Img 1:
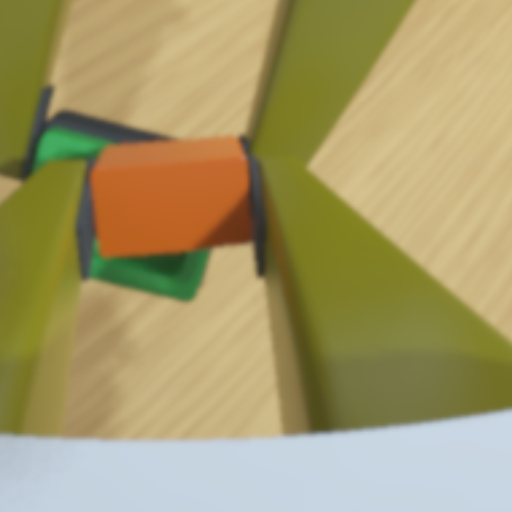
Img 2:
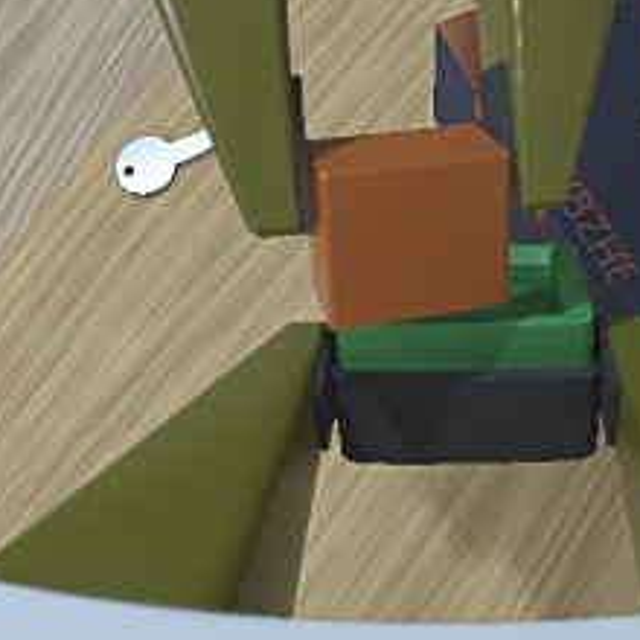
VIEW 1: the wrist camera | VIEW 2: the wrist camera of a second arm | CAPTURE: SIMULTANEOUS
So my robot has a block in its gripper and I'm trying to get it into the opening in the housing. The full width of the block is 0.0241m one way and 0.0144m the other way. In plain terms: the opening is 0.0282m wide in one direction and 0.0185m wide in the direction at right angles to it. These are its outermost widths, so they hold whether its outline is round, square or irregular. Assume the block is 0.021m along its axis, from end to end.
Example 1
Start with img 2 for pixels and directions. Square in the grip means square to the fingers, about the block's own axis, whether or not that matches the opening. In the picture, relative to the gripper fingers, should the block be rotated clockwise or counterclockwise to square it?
It should be rotated clockwise.

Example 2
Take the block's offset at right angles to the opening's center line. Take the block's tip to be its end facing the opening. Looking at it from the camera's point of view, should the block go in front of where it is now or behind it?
behind

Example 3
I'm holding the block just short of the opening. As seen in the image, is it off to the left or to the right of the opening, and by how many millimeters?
To the left, 8.2 mm

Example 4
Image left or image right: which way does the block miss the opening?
Image left

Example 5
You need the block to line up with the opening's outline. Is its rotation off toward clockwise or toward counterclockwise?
It's off toward counterclockwise.

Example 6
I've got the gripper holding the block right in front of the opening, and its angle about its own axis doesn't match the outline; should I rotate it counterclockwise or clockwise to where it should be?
Rotate it 20° clockwise.
